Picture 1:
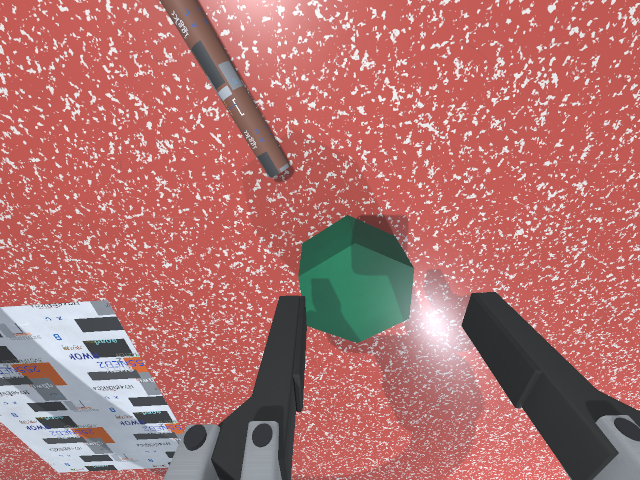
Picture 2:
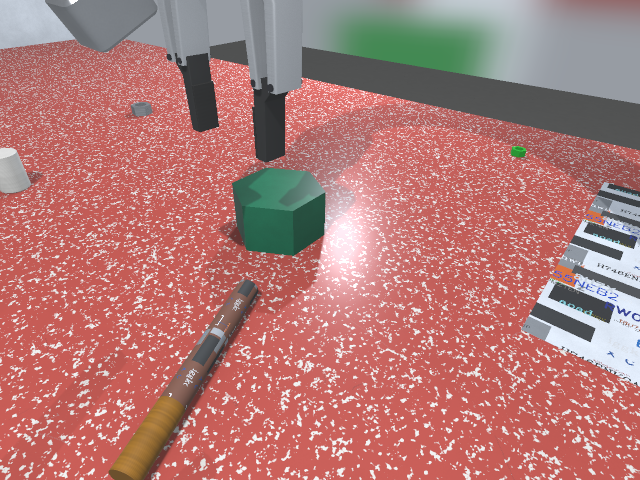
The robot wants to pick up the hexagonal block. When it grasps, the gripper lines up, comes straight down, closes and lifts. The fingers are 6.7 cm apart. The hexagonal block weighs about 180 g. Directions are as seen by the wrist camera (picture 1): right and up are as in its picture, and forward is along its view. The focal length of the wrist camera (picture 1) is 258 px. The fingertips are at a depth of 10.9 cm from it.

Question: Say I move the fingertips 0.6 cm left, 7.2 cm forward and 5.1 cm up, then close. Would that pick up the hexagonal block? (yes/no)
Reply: no
